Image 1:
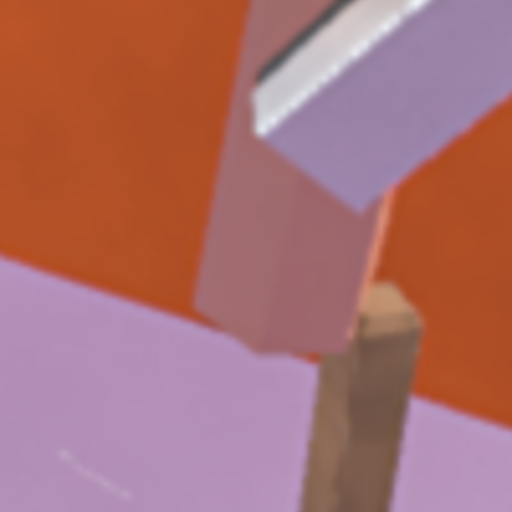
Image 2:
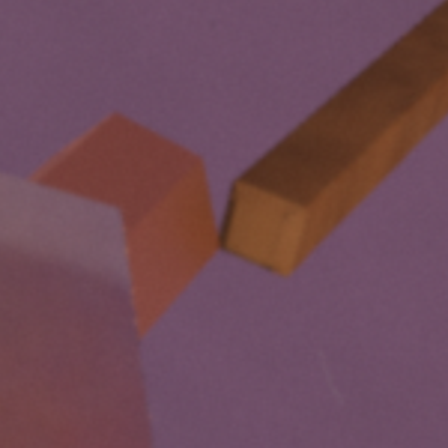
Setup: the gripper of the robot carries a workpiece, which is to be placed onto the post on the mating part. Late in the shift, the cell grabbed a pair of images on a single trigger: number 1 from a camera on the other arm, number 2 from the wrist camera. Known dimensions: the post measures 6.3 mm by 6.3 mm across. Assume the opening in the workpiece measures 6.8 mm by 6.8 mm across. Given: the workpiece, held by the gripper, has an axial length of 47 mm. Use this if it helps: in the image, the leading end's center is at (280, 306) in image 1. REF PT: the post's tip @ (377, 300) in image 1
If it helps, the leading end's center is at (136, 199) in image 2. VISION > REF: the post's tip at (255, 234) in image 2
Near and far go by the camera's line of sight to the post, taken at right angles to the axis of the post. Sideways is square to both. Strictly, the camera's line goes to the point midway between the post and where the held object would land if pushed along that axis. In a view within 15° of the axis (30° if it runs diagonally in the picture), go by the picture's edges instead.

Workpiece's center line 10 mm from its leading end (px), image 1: (301, 211)
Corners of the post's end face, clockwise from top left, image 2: (231, 192), (294, 218), (277, 275), (217, 249)
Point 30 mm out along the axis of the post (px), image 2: (57, 419)
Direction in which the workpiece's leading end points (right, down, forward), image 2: [0.51, -0.49, 0.71]
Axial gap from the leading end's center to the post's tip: 1.5 mm
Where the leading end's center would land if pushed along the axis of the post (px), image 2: (145, 192)
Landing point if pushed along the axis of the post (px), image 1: (278, 321)

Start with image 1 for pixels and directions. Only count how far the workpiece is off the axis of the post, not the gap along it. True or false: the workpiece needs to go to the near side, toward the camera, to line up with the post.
False

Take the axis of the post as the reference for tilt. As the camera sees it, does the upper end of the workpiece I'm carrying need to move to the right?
No

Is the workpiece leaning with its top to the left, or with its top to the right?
Top to the right

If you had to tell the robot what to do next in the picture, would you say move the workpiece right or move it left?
I'd say move it right.

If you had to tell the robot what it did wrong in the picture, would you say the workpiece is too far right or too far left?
I'd say it's too far left.
